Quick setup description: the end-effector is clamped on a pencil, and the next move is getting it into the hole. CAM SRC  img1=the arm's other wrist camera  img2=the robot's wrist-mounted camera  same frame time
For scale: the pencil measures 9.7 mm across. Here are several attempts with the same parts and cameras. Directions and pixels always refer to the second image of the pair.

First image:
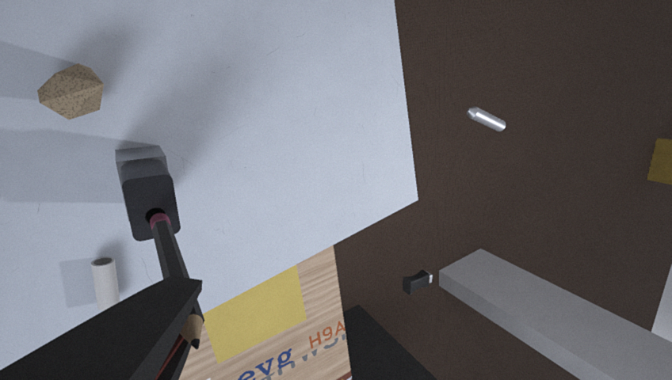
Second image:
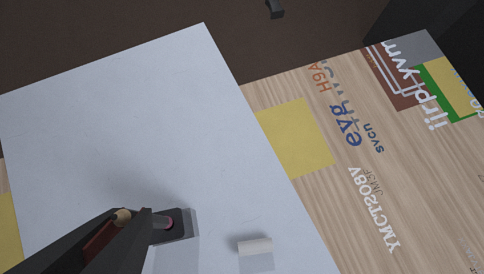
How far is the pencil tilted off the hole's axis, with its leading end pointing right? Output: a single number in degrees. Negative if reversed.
-2
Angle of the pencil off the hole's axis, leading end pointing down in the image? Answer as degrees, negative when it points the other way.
0
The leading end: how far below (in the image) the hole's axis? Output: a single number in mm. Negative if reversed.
-1.4
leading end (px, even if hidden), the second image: (166, 222)

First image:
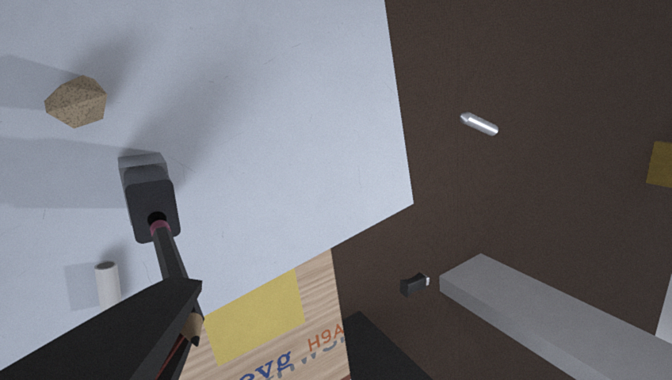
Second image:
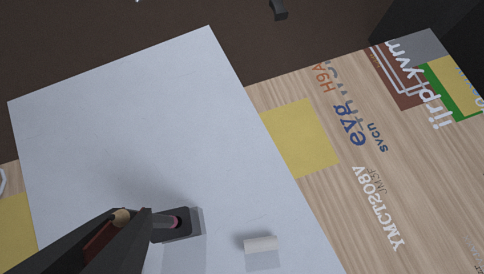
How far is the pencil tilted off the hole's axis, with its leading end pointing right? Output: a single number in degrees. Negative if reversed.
0
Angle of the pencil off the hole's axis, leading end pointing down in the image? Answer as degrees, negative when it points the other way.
0
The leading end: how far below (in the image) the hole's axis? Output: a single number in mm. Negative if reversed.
0.0
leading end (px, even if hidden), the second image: (172, 221)

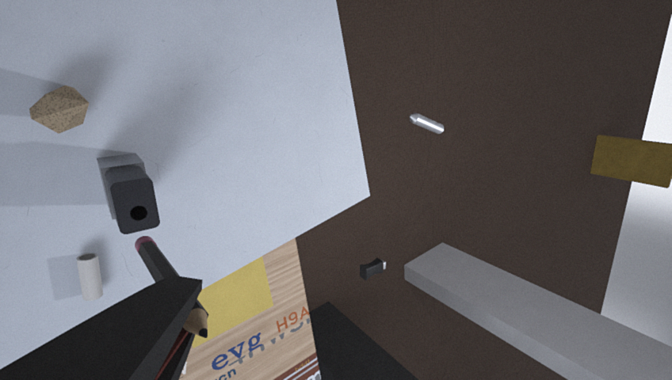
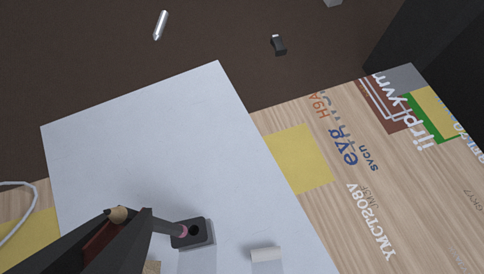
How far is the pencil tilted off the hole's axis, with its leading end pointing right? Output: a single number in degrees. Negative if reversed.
6
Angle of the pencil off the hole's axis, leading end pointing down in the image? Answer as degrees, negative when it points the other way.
0
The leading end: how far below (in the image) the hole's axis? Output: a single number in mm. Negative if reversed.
5.3
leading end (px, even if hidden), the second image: (182, 231)

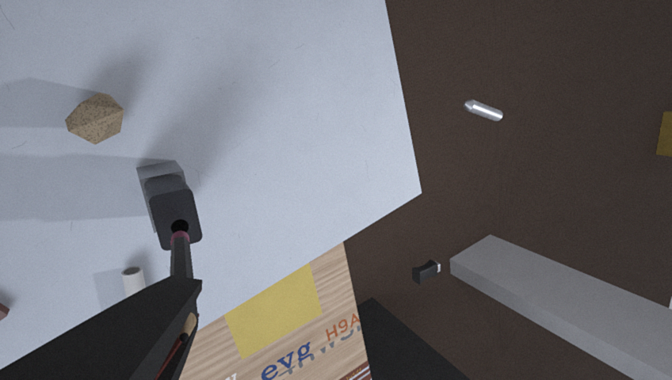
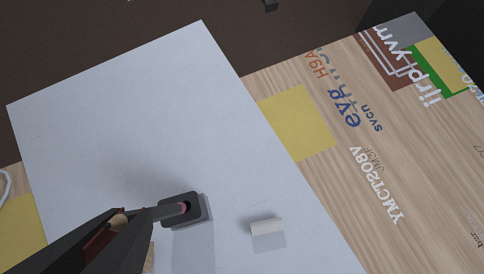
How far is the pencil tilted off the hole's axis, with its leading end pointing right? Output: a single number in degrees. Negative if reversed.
4
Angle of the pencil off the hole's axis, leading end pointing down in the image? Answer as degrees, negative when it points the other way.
-8
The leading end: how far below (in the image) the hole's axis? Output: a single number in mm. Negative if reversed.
2.5
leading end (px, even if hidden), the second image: (180, 207)

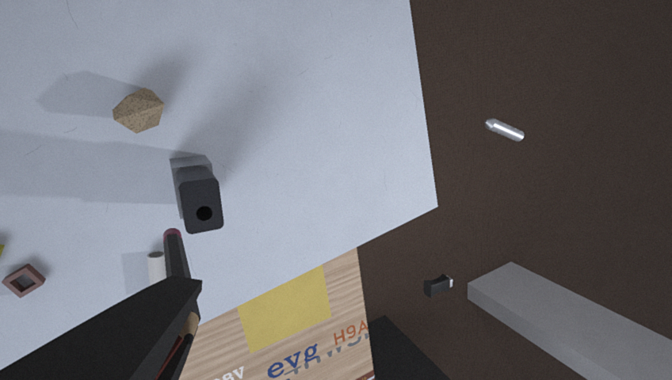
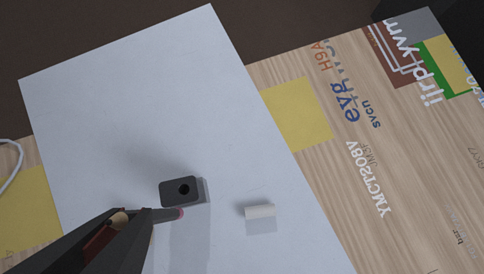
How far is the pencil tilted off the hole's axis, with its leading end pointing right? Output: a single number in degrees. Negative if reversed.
3
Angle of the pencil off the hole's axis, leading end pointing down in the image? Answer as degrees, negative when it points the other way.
0
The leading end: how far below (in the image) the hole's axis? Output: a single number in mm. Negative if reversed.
21.4
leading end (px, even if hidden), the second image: (178, 213)

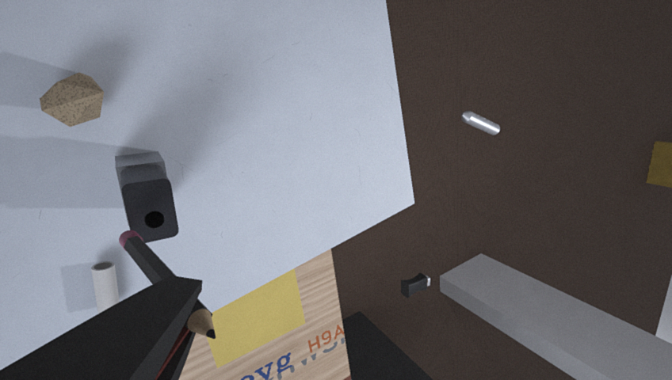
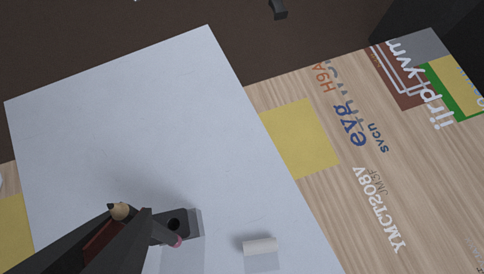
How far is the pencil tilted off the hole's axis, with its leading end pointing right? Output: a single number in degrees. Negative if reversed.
3
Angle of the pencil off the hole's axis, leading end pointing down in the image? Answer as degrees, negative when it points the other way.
11
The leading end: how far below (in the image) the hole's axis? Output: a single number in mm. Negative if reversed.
13.4
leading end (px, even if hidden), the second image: (176, 241)
